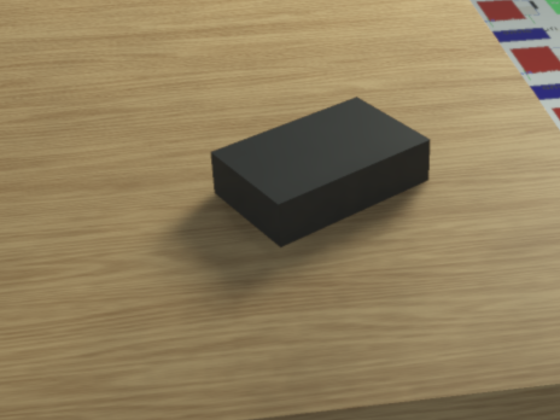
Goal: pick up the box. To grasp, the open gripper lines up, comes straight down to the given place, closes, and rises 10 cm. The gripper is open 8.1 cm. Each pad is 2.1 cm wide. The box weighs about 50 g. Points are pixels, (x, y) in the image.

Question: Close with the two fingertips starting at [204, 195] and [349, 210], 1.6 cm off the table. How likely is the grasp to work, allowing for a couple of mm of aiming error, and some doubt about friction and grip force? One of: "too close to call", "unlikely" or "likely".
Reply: unlikely
